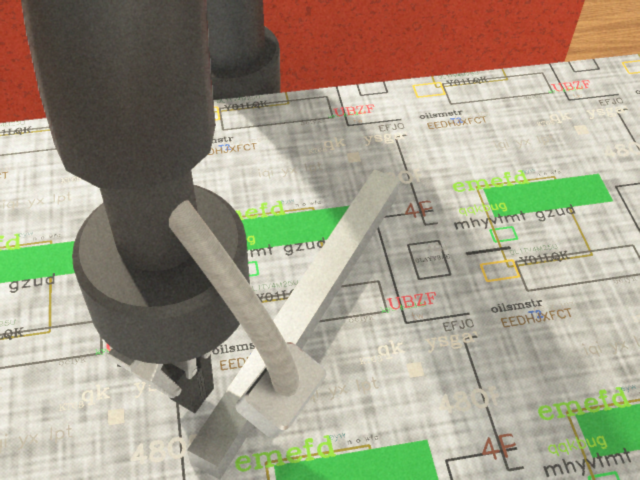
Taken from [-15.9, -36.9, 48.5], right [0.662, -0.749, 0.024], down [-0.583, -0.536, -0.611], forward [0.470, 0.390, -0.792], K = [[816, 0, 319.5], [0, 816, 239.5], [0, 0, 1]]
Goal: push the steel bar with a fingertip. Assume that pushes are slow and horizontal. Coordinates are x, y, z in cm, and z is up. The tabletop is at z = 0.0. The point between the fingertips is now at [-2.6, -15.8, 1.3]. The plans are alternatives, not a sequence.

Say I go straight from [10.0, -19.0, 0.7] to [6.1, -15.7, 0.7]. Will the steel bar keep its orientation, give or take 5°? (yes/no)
yes

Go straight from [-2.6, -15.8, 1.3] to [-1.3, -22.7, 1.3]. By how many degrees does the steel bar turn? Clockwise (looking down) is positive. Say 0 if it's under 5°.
-22

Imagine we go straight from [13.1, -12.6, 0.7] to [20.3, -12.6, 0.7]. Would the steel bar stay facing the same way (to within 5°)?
Yes

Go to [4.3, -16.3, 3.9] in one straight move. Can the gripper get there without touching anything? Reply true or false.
true
